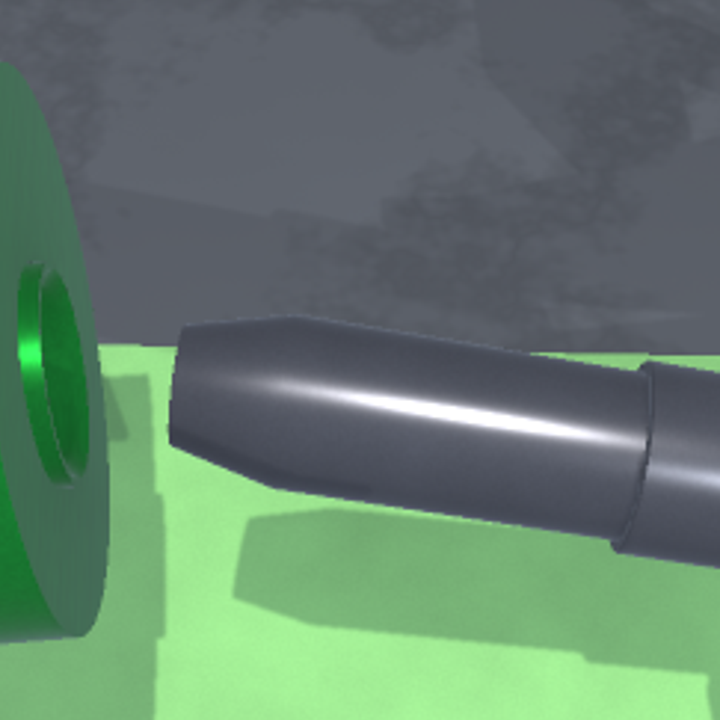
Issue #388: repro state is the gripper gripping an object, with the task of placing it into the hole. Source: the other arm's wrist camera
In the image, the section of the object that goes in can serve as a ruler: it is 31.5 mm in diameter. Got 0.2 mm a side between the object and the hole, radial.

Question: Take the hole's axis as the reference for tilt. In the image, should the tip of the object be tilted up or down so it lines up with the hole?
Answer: down
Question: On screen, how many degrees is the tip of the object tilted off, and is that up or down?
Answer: 13°, up
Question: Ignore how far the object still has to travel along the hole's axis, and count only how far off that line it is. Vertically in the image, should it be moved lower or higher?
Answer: Higher
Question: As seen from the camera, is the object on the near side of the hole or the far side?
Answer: far
